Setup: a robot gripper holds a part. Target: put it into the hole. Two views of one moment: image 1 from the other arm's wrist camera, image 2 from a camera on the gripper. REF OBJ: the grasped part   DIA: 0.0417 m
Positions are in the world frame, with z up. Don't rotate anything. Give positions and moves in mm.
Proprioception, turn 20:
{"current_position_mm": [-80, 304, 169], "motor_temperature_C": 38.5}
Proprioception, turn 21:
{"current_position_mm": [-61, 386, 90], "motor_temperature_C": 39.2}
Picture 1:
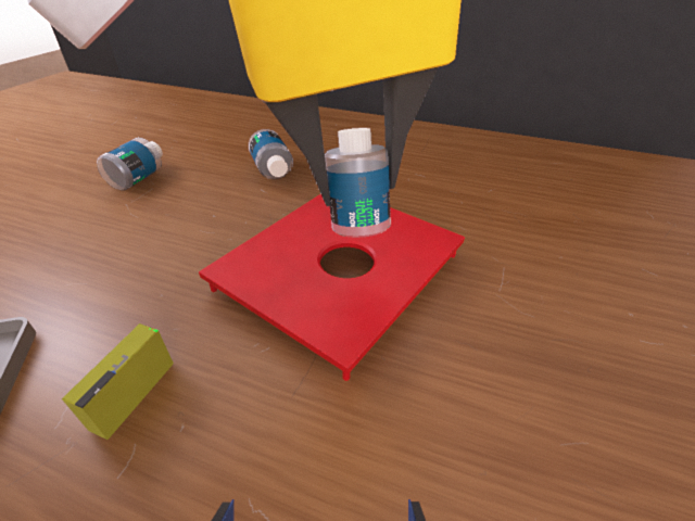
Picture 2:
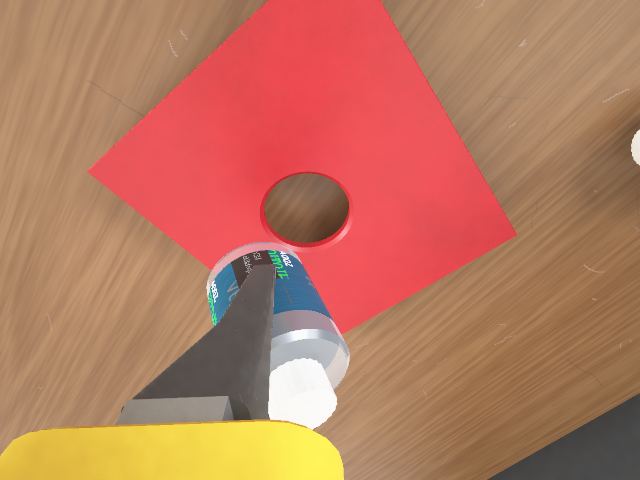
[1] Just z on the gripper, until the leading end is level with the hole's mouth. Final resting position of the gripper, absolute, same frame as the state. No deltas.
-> [-61, 386, 43]
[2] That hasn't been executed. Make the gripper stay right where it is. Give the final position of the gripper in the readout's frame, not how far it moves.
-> [-61, 386, 90]
